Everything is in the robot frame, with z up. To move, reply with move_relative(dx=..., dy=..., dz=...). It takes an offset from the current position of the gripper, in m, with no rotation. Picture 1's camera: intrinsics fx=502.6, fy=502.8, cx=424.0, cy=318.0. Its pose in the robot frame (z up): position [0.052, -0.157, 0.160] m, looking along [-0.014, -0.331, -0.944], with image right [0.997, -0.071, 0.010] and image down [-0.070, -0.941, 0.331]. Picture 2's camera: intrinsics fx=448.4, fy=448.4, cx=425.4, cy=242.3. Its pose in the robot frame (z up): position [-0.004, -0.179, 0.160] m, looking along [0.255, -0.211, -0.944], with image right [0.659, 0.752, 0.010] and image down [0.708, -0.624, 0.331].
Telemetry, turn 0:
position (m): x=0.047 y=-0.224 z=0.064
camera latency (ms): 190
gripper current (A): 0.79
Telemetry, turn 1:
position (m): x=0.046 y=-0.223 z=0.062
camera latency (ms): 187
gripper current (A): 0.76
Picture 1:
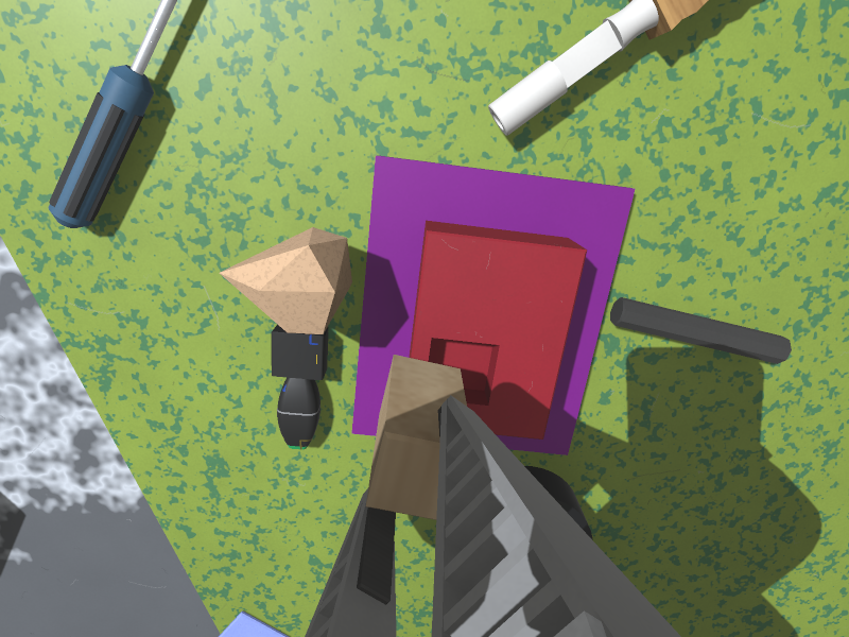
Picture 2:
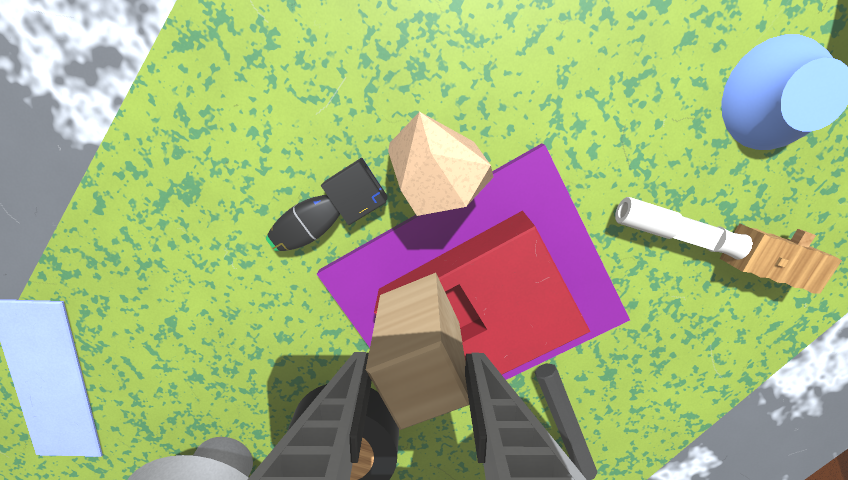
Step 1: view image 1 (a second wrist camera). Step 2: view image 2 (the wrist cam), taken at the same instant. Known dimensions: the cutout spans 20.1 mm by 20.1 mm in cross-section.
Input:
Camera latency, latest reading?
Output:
187 ms
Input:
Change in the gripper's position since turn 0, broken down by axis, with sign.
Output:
x=-0.001 y=0.001 z=-0.002
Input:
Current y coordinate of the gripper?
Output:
-0.223 m
